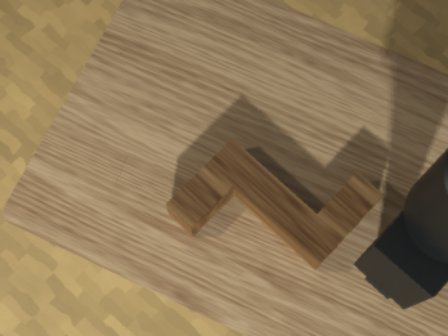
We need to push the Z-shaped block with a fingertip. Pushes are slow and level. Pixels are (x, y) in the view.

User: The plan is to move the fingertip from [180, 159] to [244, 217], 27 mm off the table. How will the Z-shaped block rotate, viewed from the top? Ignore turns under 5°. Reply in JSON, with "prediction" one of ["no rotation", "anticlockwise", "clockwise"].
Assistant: {"prediction": "anticlockwise"}
